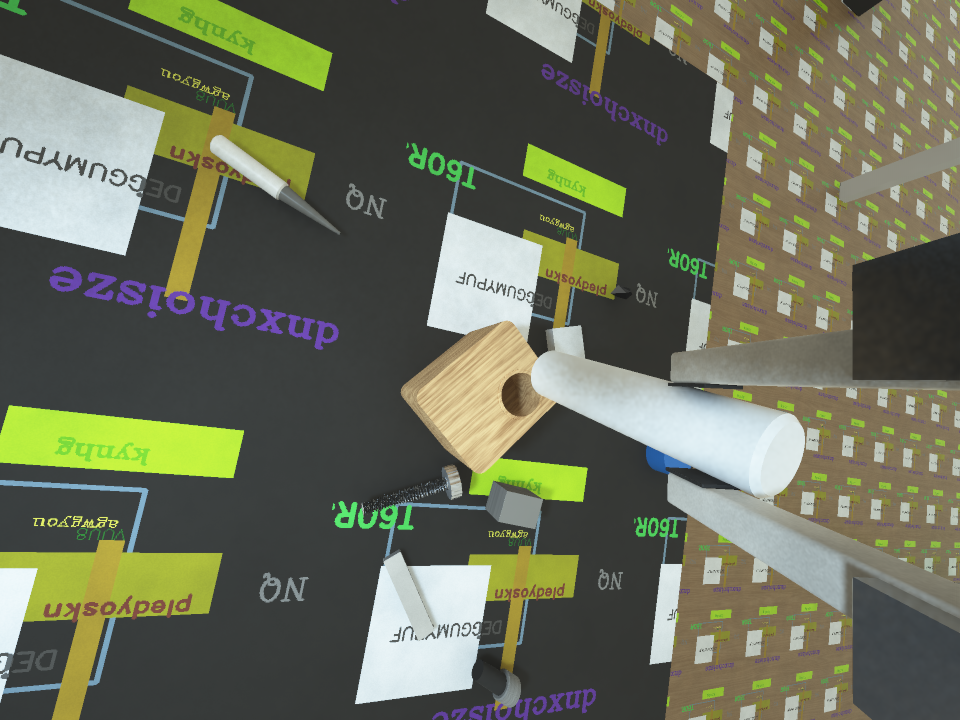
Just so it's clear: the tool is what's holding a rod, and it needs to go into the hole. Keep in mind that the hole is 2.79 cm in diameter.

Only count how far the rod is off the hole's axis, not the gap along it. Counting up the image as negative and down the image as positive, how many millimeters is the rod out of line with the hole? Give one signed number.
-14.4 mm
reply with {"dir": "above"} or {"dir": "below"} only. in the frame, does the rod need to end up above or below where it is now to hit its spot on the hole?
{"dir": "below"}
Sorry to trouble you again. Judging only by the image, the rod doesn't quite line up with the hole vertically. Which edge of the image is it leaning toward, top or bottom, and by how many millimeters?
Top, 14.4 mm
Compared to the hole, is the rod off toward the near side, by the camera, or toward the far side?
Toward the far side, 6.9 mm.
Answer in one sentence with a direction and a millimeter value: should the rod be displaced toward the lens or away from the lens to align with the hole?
It should be displaced 6.9 mm toward the lens.
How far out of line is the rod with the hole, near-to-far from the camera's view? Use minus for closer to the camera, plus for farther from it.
+6.9 mm
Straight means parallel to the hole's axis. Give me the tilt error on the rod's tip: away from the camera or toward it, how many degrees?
Toward the camera, 6.6°
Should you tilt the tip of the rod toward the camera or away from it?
away
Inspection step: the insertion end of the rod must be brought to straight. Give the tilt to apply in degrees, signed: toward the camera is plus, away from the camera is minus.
-6.6°
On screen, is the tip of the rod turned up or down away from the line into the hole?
up
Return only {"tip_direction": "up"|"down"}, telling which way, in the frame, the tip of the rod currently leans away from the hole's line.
{"tip_direction": "up"}
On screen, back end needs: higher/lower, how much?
Higher, 12.2°
